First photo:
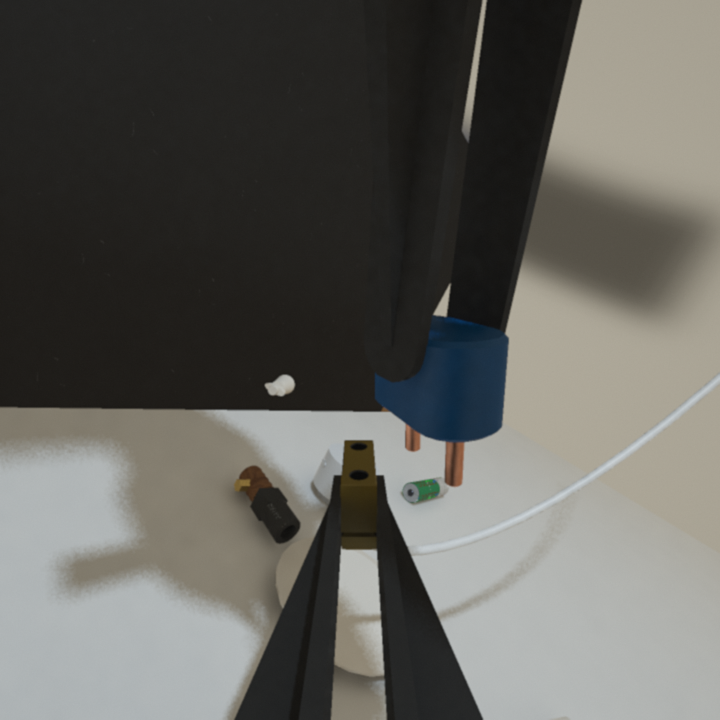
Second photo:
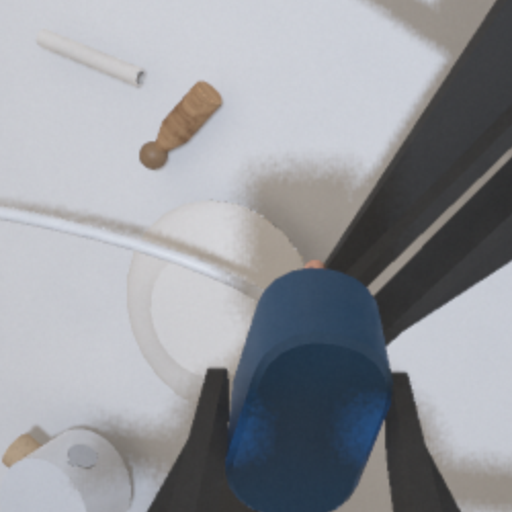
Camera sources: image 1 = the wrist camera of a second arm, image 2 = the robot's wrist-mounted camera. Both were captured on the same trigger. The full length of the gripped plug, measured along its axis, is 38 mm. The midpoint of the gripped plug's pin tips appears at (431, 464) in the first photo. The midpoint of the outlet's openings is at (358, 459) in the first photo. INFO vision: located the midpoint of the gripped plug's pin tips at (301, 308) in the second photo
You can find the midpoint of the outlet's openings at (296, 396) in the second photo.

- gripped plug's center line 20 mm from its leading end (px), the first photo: (433, 394)
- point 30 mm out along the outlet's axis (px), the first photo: (358, 373)
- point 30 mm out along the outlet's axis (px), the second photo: (295, 495)
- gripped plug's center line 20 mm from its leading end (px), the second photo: (304, 368)
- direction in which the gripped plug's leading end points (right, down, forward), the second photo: [-0.01, -0.36, 0.93]
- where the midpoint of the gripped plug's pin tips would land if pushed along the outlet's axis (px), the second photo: (301, 277)
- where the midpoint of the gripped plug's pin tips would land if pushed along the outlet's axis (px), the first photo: (429, 504)
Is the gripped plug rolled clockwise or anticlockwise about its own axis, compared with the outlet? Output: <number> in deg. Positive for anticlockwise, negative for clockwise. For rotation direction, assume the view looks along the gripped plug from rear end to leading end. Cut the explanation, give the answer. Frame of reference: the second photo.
24
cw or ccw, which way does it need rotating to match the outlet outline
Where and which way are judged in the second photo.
cw
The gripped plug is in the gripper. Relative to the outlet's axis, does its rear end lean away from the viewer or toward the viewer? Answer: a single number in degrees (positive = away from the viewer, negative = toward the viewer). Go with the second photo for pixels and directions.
0
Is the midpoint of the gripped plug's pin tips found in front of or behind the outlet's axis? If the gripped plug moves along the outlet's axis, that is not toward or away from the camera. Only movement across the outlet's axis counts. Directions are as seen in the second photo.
in front
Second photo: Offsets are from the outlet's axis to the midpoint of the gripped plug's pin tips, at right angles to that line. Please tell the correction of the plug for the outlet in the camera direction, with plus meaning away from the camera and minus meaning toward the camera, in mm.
+31.3 mm
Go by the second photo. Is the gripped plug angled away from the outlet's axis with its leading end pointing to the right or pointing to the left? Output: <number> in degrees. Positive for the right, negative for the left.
-2
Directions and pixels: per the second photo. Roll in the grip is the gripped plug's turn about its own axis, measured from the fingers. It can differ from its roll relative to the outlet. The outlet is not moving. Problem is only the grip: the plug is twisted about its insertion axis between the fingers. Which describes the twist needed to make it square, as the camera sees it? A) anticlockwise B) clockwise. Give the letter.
A
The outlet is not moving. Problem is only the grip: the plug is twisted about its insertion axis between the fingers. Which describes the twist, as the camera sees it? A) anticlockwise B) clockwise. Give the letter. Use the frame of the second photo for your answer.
B
